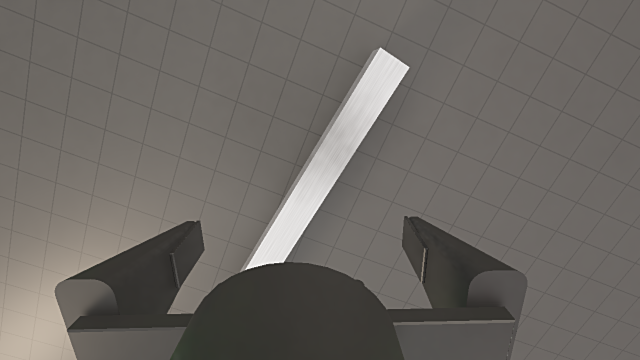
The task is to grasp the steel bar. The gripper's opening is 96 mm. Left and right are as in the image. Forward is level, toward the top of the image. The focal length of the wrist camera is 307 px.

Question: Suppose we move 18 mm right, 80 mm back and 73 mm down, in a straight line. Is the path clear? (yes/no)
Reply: no
